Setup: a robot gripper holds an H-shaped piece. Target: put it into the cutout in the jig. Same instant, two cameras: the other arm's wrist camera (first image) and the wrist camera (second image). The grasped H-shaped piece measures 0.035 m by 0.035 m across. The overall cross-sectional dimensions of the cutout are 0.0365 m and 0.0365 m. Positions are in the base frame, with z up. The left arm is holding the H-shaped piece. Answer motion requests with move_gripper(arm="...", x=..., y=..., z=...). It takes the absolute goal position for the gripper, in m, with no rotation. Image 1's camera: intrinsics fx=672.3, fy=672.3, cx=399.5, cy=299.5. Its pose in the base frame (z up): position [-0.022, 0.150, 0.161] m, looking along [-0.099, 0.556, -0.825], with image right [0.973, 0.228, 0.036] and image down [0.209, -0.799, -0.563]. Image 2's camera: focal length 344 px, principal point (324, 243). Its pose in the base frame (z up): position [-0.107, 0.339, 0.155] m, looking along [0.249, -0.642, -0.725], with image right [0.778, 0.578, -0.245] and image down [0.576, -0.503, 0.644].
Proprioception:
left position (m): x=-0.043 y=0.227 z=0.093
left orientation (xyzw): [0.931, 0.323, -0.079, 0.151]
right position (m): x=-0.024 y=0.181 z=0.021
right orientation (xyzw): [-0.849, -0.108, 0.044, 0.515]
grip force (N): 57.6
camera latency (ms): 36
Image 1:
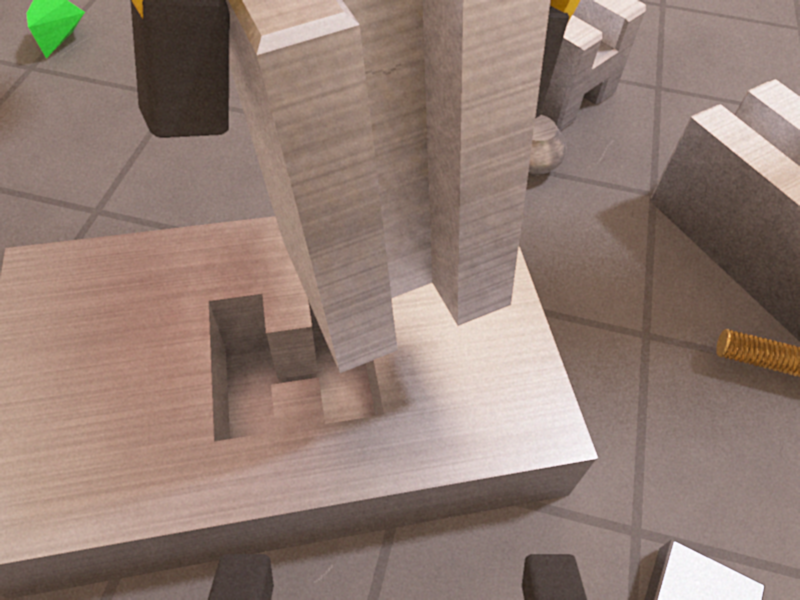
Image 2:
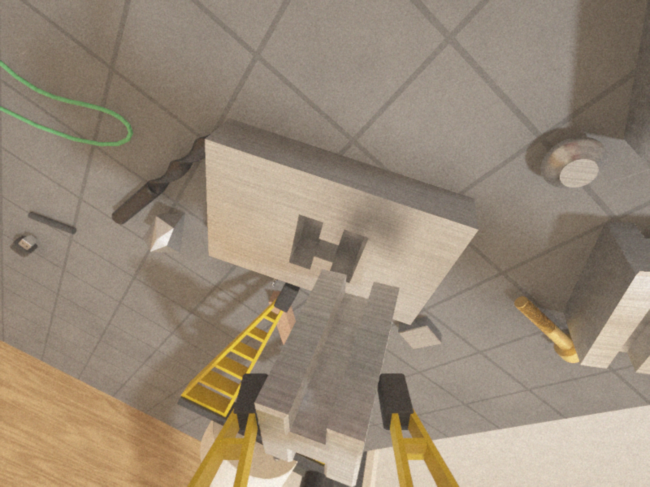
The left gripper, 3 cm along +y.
move_gripper(arm="left", x=-0.043, y=0.257, z=0.093)
